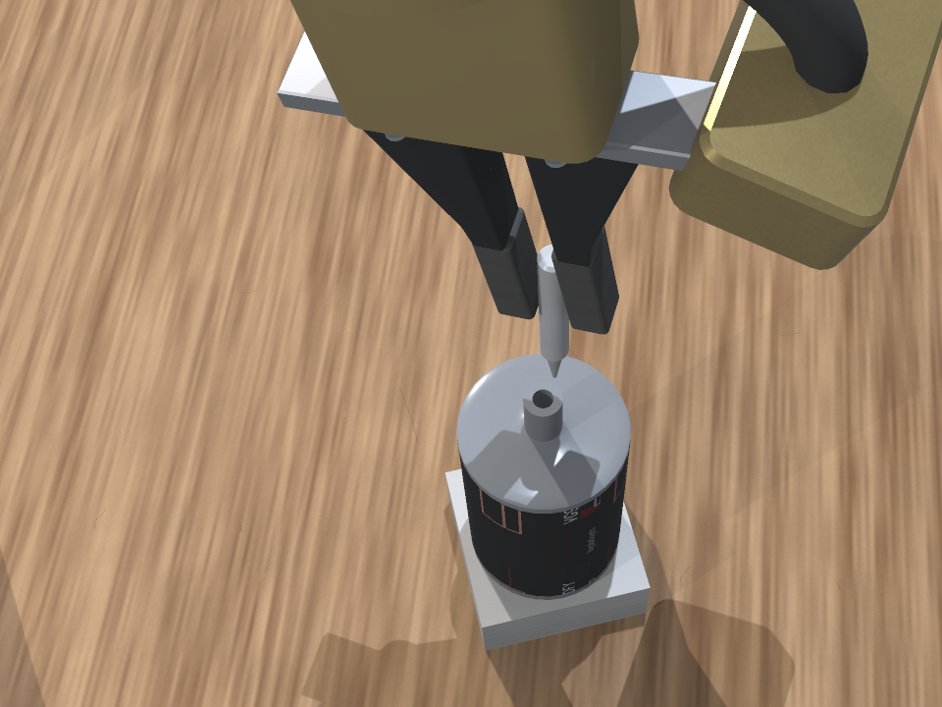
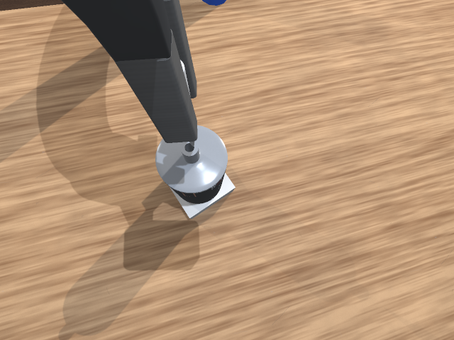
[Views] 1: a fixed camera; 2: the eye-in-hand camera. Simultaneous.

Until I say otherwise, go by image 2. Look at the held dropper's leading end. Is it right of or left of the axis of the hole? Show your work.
Leading end at (193, 145), hole at (189, 147)
Gap along the axis ≈ 9.9 mm
Pushed straight in, it lands at (194, 151)
Its miss has a component of 4.0 px right
Scale that way ≈ 1.54 px/mm
Offset = 4.0 / 1.54 = 2.6 mm
=> Right

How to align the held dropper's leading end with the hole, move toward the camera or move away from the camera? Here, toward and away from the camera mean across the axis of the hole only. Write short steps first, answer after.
Image 2: leading end at (193, 145), hole at (189, 147)
Image 1: leading end at (554, 376), hole at (542, 398)
Let g be the gap along the axis, d the offset away from image 2's camera, and s the offset to the right in image 2
s ≈ 2.6 mm
In image 2 it looks 0.6 mm out along the axis: 0.37 g + 0.93 d - 0.02 s = 0.6
In image 1 it looks 6.5 mm out along the axis: 0.46 g + 0.1 d + 0.88 s = 6.5
Solving: g = 9.9 mm, d = -3.2 mm
=> Away
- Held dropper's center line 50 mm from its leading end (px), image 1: (553, 288)
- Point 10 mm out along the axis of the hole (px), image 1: (542, 383)
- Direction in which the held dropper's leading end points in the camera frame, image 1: [0.06, 0.47, 0.88]
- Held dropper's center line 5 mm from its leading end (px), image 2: (192, 142)
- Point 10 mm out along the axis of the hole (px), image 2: (187, 141)
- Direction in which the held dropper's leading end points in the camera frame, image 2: [-0.06, 0.24, 0.97]
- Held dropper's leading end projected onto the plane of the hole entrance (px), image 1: (554, 391)
